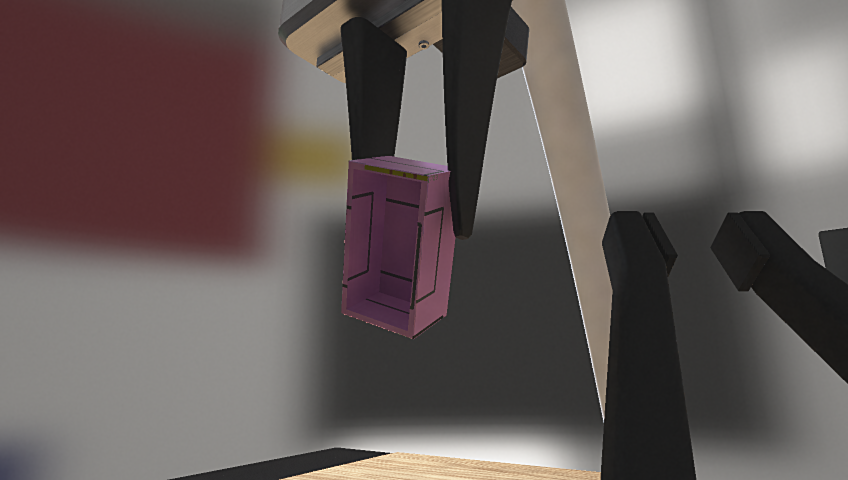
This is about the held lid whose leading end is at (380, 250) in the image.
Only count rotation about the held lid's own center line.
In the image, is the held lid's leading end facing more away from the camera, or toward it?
toward
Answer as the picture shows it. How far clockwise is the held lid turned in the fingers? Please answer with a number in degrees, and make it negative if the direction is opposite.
25
